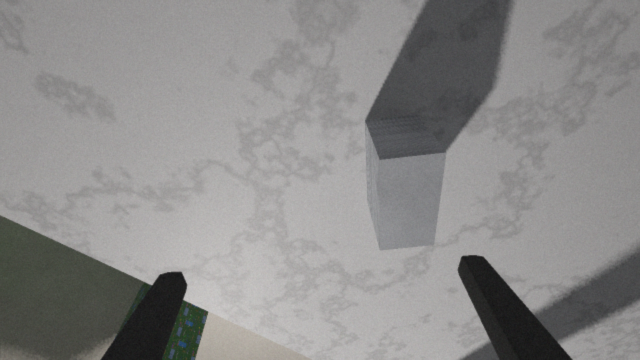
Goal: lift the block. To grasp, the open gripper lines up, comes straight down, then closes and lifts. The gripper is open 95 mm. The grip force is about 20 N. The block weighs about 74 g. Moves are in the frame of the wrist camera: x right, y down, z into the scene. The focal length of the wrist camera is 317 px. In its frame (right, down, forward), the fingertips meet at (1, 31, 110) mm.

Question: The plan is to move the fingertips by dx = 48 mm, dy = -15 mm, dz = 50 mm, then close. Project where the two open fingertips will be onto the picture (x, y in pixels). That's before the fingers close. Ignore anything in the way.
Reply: (322, 218) and (510, 207)

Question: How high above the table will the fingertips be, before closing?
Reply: 48 mm

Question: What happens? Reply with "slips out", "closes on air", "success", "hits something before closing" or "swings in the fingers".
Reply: closes on air

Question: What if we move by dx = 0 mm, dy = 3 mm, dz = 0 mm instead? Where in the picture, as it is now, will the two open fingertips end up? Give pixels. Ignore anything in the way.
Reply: (184, 287) and (459, 272)

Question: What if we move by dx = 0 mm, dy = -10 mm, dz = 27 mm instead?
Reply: (211, 235) and (432, 223)

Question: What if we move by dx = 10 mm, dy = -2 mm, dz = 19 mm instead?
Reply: (229, 260) and (463, 247)

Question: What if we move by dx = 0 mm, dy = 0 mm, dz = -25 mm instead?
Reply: (143, 308) and (501, 288)

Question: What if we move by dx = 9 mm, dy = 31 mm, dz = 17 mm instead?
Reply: (226, 342) and (464, 329)

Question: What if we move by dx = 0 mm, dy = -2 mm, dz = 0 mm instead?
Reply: (184, 273) and (459, 258)

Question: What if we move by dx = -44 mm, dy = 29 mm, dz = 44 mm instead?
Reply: (132, 311) and (329, 300)
